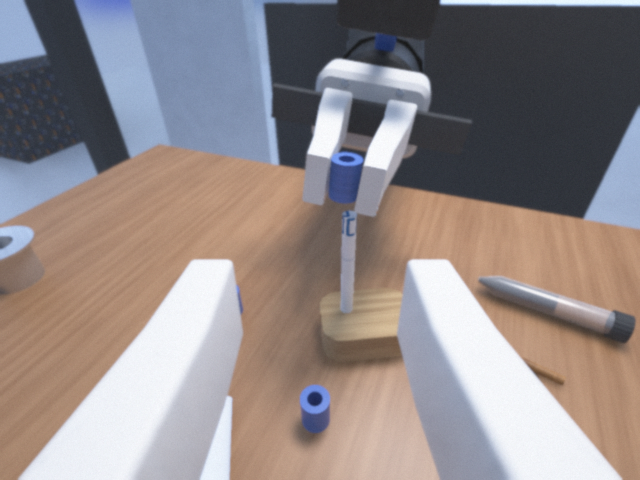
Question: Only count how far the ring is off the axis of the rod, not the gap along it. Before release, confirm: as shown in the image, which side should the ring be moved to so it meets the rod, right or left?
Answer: Right
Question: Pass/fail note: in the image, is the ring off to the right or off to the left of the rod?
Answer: Off to the left
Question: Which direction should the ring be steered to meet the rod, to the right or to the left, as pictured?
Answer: It should be steered to the right.
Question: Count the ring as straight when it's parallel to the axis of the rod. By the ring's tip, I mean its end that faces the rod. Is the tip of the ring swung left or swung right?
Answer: It's swung left.
